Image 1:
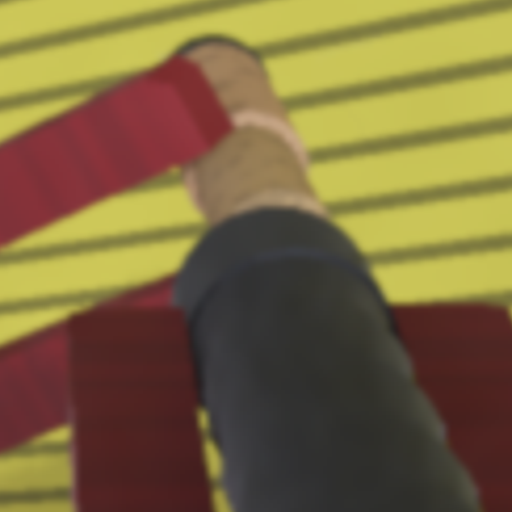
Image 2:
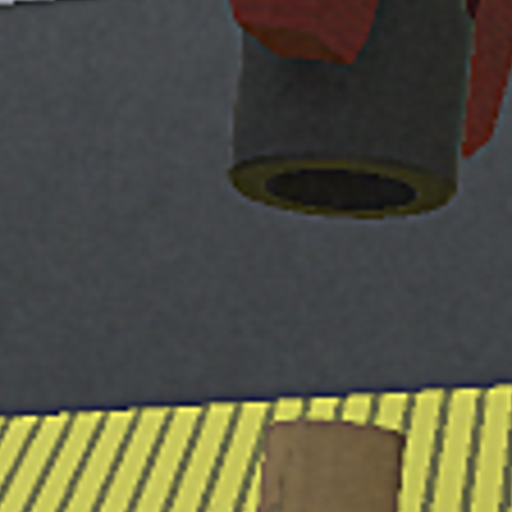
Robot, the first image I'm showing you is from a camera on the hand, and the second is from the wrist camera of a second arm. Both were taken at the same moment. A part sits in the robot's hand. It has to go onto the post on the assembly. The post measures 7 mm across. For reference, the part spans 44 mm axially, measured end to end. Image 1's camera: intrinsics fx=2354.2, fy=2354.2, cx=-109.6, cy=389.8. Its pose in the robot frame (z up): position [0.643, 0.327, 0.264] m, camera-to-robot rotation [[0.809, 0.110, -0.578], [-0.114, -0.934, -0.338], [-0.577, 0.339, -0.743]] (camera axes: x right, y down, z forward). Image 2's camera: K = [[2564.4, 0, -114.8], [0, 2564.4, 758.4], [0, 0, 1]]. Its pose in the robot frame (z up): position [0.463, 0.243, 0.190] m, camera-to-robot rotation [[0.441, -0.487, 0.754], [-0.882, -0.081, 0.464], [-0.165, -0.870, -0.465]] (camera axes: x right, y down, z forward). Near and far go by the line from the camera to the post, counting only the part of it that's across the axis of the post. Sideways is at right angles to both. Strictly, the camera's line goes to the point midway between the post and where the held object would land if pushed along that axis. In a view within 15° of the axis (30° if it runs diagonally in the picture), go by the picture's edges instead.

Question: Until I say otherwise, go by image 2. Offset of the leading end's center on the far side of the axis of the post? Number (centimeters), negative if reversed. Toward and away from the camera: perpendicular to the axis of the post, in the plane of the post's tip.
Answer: -0.15
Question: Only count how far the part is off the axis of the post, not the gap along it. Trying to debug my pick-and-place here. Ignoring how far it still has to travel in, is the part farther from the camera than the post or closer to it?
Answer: Closer
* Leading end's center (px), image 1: (271, 300)
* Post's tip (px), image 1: (277, 245)
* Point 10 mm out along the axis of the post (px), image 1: (298, 295)
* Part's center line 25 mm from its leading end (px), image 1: (335, 470)
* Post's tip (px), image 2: (335, 432)
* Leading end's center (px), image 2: (340, 190)
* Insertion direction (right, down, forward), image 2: [-0.11, 0.99, -0.03]
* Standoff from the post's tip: 1.18 cm
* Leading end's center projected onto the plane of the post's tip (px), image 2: (316, 425)
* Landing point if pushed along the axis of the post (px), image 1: (248, 241)
